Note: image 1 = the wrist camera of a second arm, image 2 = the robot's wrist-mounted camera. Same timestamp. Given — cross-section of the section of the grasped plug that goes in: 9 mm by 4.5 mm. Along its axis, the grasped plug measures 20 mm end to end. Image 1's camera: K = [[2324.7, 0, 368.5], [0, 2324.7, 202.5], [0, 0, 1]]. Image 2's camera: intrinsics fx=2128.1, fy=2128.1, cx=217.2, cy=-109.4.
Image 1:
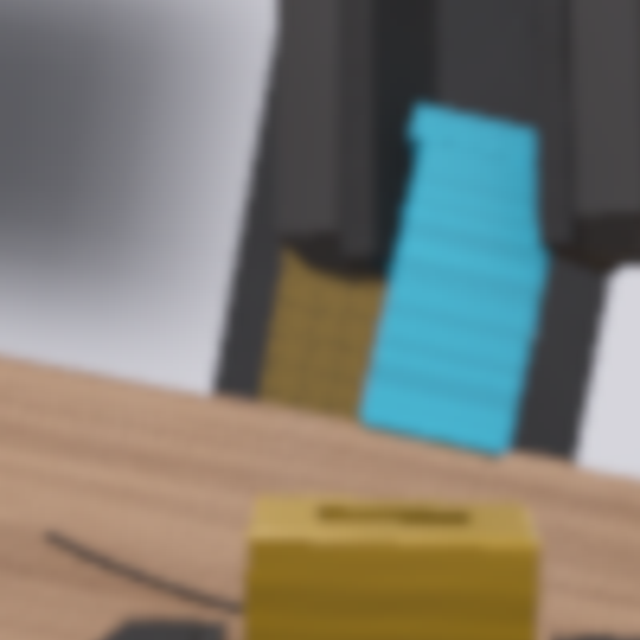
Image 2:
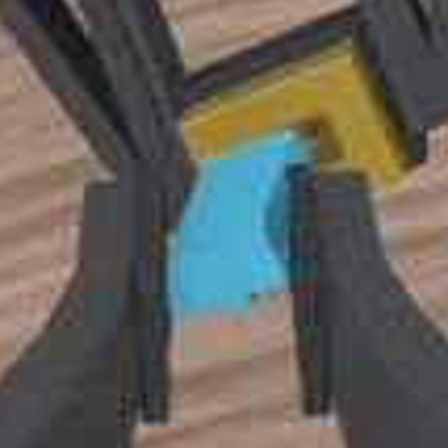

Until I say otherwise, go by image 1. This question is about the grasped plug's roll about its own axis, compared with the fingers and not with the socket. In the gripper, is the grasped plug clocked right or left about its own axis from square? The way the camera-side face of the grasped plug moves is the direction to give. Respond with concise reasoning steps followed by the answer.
Across its leading end, its midline runs from (358, 426) to (503, 459)
Square in the fingers, that would run from (364, 429) to (500, 456)
So it's rolled about 24° right
Final answer: Right

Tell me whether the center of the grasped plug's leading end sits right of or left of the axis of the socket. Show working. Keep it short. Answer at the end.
Leading end at (431, 442), socket at (393, 515)
Gap along the axis ≈ 4.7 mm
Pushed straight in, it lands at (428, 520)
Its miss has a component of 34.7 px right
Scale that way ≈ 16.5 px/mm
Offset = 34.7 / 16.5 = 2.1 mm
Final answer: Right

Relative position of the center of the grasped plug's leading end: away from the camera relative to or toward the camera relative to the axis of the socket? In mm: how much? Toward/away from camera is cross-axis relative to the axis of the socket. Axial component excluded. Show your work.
Image 1: leading end at (431, 442), socket at (393, 515)
Image 2: leading end at (260, 163), socket at (289, 153)
Let g be the gap along the axis, d the offset away from image 1's camera, and s the offset to the right in image 1
s ≈ 2.1 mm
In image 1 it looks 4.4 mm out along the axis: 0.98 g + 0.18 d = 4.4
In image 2 it looks 1.7 mm out along the axis: 0.23 g + 0.73 d + 0.65 s = 1.7
Solving: g = 4.7 mm, d = -1.0 mm
Final answer: Toward, 1.0 mm

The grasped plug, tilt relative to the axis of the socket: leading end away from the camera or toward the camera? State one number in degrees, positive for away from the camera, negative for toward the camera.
-12

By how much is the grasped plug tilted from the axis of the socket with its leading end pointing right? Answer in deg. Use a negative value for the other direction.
-10

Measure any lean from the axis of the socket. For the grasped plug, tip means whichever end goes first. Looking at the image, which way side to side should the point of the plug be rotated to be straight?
Right
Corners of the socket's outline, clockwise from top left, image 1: (318, 506), (468, 511), (471, 525), (316, 520)
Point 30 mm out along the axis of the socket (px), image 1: (411, 21)
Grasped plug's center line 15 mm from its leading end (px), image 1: (483, 203)
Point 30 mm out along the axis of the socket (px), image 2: (260, 236)
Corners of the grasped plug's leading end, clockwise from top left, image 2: (204, 158), (293, 125), (315, 168), (226, 200)
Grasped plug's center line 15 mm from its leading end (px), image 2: (228, 246)
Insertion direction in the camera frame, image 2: [0.11, -0.09, 0.99]
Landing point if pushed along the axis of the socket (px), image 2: (264, 152)
